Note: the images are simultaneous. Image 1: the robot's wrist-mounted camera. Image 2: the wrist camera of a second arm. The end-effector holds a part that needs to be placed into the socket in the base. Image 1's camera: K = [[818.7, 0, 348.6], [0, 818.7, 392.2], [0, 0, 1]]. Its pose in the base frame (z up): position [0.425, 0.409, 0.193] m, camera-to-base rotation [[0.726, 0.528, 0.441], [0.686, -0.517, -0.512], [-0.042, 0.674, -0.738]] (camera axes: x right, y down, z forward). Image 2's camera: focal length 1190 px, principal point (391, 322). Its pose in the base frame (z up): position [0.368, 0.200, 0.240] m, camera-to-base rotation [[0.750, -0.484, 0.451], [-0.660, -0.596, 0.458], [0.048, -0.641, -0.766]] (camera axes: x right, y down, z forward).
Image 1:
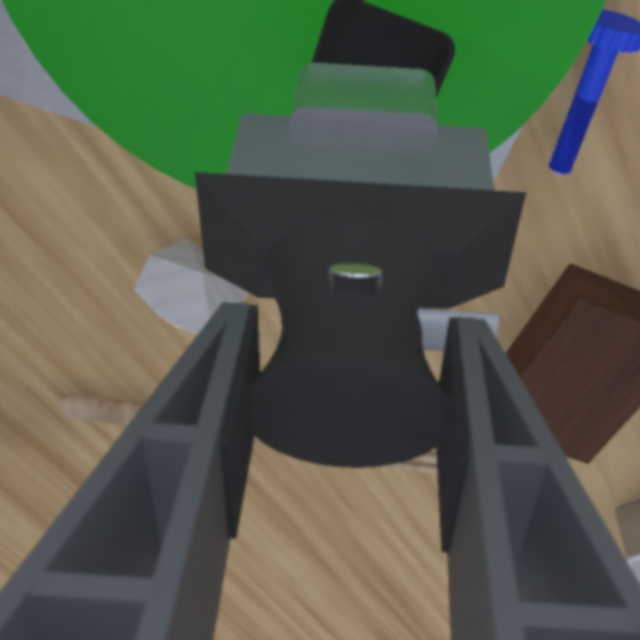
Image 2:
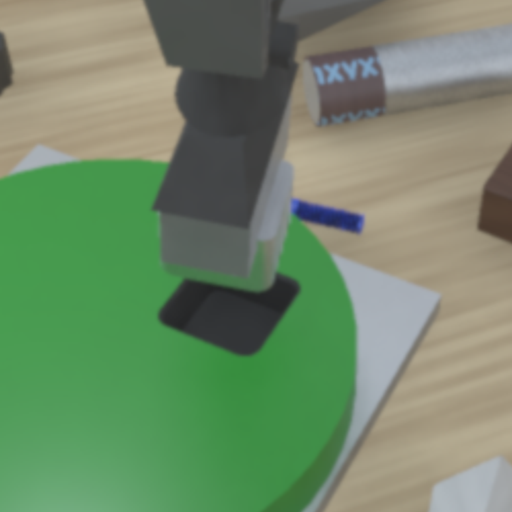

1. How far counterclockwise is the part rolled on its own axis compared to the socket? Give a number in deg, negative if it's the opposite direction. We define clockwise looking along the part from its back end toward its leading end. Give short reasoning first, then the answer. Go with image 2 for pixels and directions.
Across its leading end, its midline runs from (174, 234) to (278, 254)
Matched to the socket, that would run from (180, 224) to (273, 265)
So it's rolled about 17° counterclockwise
Answer: 17

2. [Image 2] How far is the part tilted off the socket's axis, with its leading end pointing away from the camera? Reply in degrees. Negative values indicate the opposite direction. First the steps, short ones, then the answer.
Leading end at (226, 244)
30 mm back along its center line: (229, 145)
If it were straight, that would be at (217, 143)
The difference has a component of 1.8 px closer to the camera
At about 3.28 px/mm, that's 1.8 / 3.28 = 0.5 mm
Its back end leans asin(0.5 / 30) = 1° that way, so its leading end points farther from the camera
Answer: 1

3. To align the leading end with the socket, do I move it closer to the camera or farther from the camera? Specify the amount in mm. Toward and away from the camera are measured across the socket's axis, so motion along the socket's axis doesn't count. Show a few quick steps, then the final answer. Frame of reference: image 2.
Image 2: leading end at (226, 244), socket at (230, 301)
Image 1: leading end at (363, 126), socket at (375, 78)
Let g be the gap along the axis, d the offset away from image 2's camera, and s the offset to the right in image 2
s ≈ 0.2 mm
In image 2 it looks 12.7 mm out along the axis: 0.66 g + 0.75 d = 12.7
In image 1 it looks -1.8 mm across the axis (right is positive): 0.96 d + 0.27 s = -1.8
Solving: g = 21.4 mm, d = -1.9 mm
Answer: Farther, 1.9 mm
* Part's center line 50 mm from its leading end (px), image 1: (353, 298)
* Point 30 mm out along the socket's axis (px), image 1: (372, 143)
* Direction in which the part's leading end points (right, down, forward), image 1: [0.04, -0.73, 0.68]
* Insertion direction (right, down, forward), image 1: [0.04, -0.67, 0.74]
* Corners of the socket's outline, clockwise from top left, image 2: (211, 249), (301, 284), (250, 357), (156, 319)
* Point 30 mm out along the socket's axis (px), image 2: (222, 212)
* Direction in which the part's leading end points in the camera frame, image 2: [-0.13, 0.63, 0.76]
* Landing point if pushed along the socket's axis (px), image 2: (231, 307)
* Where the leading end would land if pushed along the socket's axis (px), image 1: (366, 81)
